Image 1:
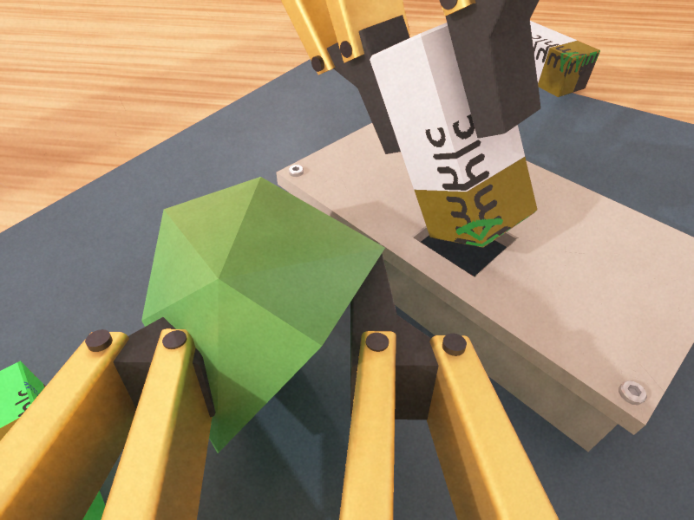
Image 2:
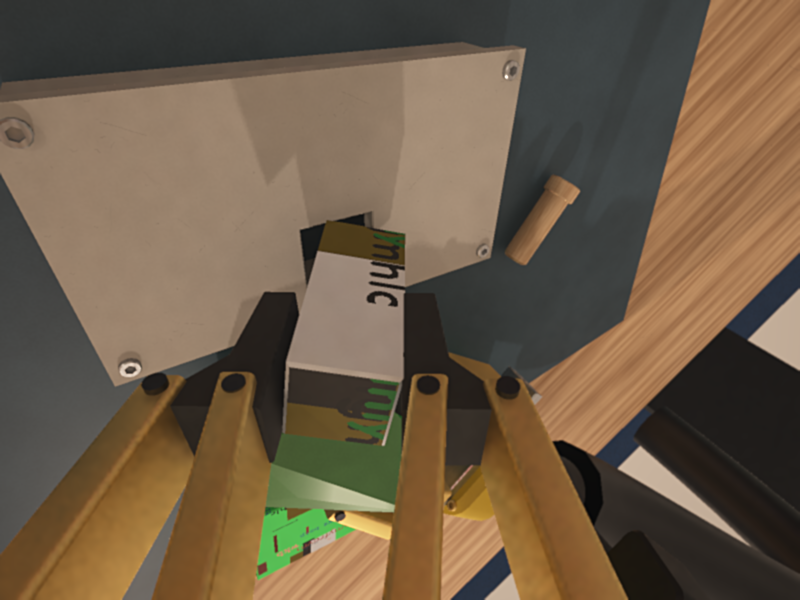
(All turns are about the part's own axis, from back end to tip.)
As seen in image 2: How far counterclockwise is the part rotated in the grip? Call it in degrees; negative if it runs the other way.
-10.8
